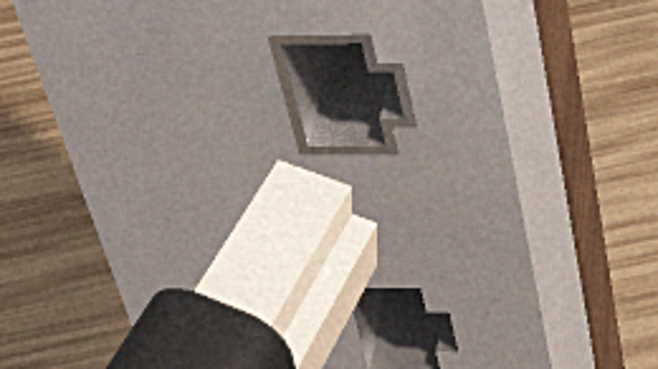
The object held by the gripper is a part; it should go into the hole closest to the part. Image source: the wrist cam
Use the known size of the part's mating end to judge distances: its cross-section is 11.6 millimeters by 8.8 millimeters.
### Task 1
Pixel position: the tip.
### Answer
(317, 219)
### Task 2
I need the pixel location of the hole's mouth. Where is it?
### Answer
(334, 95)
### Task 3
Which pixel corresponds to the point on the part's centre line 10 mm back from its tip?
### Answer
(260, 316)
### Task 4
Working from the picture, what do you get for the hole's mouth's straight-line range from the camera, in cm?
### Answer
14.5 cm
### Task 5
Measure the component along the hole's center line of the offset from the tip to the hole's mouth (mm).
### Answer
9.8 mm
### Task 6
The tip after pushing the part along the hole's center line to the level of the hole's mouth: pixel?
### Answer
(339, 130)
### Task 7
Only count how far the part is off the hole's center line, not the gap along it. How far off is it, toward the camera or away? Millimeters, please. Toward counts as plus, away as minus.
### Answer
-3.9 mm
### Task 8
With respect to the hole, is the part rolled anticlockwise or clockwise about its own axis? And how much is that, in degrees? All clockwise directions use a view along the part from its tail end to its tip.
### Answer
clockwise, 10.0°
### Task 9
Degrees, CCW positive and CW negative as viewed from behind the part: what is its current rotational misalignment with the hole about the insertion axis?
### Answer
-10.0°
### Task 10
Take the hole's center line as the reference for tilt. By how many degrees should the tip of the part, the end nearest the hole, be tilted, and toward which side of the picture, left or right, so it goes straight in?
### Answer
14.5° to the left
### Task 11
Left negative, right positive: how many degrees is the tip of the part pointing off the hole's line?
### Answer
14.5°
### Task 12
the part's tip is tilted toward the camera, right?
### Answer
yes
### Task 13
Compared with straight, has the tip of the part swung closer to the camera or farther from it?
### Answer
closer
